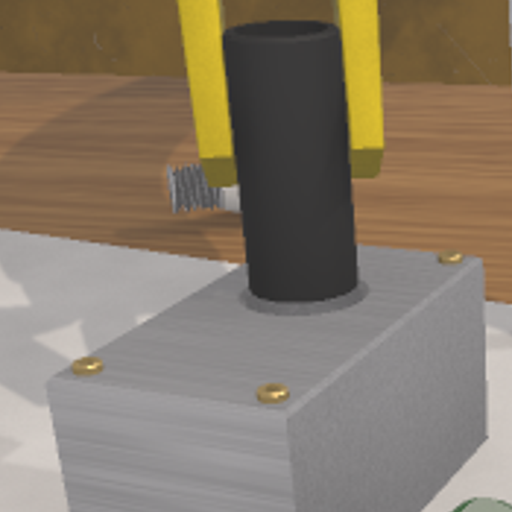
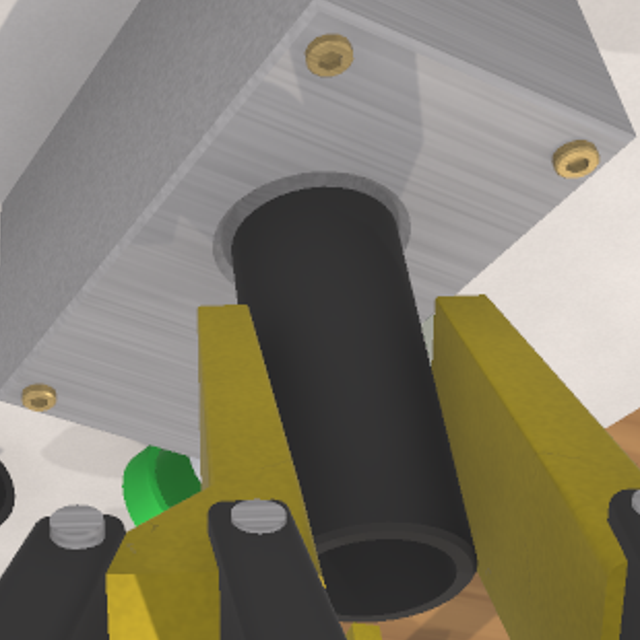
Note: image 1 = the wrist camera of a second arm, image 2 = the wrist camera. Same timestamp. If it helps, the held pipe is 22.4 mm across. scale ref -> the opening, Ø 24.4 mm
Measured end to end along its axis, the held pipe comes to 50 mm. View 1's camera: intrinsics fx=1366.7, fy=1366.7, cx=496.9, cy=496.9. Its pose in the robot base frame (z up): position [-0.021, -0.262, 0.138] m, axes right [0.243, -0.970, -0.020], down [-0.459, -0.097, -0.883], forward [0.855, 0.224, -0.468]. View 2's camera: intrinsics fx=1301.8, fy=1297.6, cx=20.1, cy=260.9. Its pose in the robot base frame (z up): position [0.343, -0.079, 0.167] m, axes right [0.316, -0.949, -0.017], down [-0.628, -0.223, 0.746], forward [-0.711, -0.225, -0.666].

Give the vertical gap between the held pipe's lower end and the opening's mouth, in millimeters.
1.5 mm

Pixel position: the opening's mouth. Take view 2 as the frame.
[310, 241]

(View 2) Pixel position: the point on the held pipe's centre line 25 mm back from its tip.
[340, 393]

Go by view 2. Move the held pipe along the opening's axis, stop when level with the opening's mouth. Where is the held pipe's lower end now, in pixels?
[312, 236]

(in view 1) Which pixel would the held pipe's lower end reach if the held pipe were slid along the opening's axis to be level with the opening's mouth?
[304, 291]

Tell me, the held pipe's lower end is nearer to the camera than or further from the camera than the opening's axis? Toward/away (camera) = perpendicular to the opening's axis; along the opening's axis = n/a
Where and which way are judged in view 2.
nearer

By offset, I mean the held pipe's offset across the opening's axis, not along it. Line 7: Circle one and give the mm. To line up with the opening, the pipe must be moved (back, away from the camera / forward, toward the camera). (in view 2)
Back, away from the camera, 0.9 mm

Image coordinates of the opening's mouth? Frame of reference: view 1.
[304, 293]

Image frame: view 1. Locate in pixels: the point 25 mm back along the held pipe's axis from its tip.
[293, 163]

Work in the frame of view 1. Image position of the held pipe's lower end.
[304, 284]

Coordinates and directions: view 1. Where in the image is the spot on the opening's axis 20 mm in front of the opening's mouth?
[295, 197]

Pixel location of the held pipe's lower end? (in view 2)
[313, 244]

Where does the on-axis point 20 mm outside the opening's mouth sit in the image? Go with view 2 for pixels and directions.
[331, 356]

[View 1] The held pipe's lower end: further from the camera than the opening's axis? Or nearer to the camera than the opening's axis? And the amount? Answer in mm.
further, 0.9 mm

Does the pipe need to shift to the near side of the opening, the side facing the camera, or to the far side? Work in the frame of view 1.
near
